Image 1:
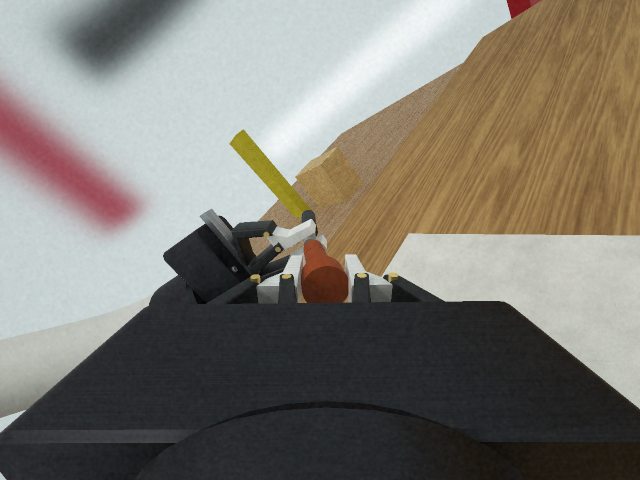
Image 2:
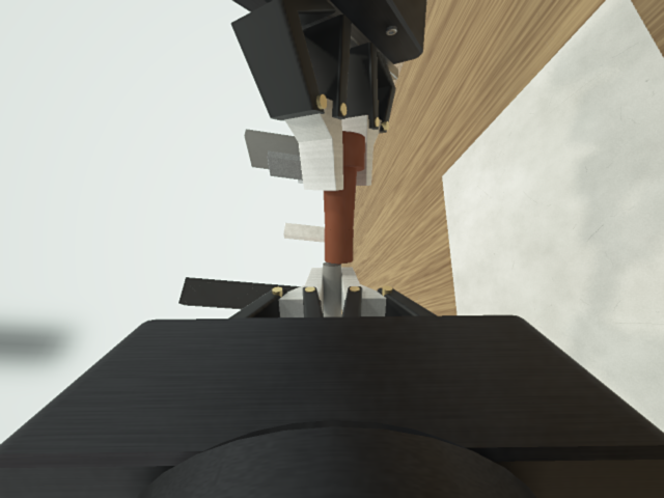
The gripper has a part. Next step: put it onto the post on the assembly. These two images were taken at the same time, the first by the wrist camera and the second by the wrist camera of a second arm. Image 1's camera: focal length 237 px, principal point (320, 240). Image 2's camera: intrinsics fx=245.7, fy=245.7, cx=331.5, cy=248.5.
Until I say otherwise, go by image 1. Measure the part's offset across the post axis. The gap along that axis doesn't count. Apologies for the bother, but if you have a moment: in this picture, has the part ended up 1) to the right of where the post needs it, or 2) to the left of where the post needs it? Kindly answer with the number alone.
1
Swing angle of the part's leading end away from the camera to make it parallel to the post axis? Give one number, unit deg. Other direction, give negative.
-1
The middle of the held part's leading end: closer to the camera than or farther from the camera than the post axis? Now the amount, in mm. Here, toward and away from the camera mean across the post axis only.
Farther, 3 mm
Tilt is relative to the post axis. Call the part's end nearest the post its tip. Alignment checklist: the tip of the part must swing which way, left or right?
right
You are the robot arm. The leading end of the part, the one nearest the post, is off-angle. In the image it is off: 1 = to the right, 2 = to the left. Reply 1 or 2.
2
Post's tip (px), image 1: (310, 245)
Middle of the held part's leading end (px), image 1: (313, 249)
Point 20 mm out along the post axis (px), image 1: (311, 254)
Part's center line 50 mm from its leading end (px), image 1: (322, 277)
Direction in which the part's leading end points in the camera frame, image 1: [-0.13, -0.29, 0.95]
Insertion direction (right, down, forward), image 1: [-0.06, -0.32, 0.95]
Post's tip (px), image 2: (332, 263)
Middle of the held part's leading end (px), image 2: (338, 260)
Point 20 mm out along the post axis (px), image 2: (331, 227)
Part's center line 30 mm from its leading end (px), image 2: (339, 205)
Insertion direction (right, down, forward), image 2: [0.01, 0.97, 0.23]
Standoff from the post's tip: 2 mm
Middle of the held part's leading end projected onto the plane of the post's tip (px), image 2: (338, 263)
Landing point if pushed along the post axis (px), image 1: (313, 248)
